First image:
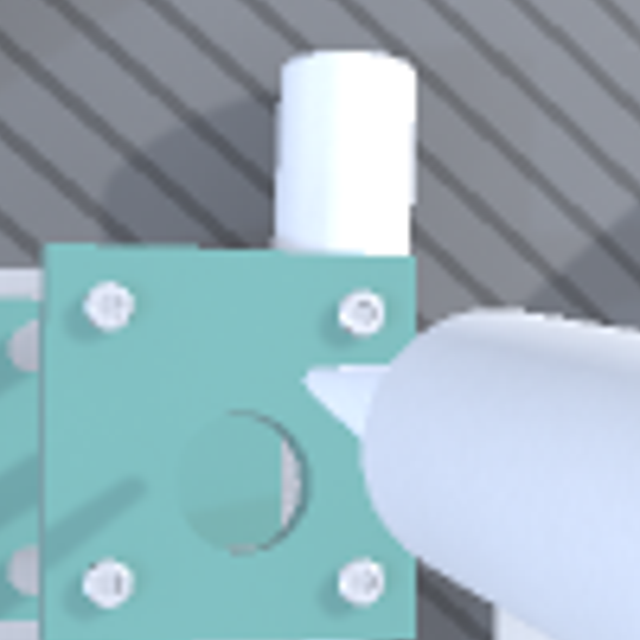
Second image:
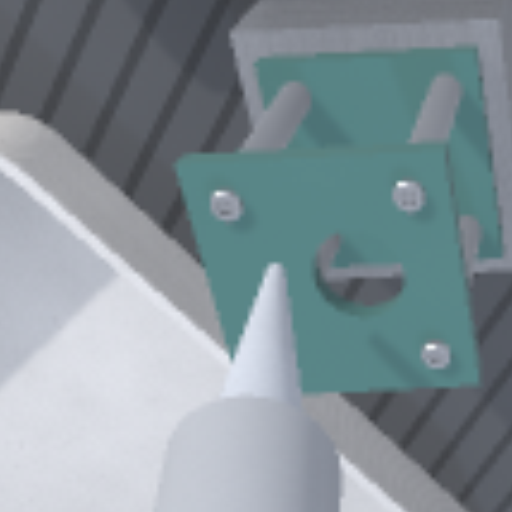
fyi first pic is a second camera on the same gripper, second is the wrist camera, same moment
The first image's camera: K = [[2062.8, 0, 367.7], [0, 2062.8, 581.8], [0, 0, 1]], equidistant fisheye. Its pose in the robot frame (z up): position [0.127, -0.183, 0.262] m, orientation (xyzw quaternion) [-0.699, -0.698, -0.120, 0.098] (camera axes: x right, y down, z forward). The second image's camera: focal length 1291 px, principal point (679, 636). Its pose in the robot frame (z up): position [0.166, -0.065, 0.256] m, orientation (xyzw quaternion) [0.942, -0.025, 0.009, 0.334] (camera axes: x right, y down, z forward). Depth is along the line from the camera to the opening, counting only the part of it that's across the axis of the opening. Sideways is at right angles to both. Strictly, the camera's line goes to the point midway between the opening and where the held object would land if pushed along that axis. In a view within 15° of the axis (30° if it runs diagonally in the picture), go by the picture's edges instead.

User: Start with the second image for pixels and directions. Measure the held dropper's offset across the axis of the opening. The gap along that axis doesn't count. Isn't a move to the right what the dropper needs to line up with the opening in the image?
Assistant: Yes
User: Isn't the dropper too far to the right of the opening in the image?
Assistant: No
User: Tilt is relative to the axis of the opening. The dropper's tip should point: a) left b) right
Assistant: b
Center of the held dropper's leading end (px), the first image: (317, 380)
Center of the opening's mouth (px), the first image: (243, 482)
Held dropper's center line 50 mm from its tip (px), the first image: (505, 449)
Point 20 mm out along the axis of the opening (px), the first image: (305, 479)
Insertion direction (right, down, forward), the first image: [-0.30, -0.03, 0.95]
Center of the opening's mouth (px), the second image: (358, 275)
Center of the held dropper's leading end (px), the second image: (276, 271)
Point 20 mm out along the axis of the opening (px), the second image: (333, 339)
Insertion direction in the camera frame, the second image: [-0.03, -0.63, 0.78]
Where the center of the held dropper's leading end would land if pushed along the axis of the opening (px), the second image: (288, 247)
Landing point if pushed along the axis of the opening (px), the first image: (292, 386)
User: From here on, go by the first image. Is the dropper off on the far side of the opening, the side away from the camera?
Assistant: Yes
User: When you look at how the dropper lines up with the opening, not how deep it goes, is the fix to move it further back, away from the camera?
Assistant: No
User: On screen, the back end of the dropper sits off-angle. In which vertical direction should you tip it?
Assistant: Up
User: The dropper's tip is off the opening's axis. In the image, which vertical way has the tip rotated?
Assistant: Up
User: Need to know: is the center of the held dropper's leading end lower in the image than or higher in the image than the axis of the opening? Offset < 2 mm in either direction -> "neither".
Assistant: Higher
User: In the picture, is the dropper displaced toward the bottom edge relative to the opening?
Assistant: No
